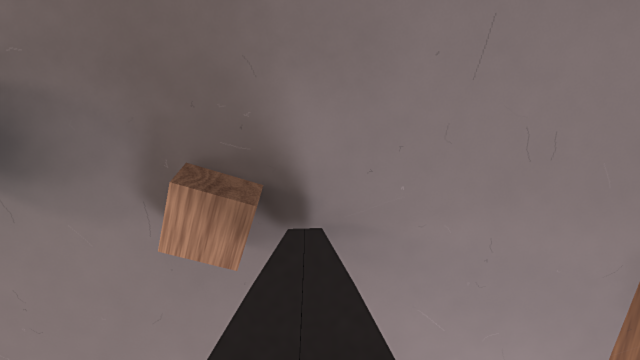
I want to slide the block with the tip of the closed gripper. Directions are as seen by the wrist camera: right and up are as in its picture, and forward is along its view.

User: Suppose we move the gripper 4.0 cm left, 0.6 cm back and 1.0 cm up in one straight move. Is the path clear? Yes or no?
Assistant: No

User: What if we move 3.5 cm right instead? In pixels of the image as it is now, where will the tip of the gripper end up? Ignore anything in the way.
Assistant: (385, 240)

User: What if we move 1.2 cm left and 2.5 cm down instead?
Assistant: (279, 297)
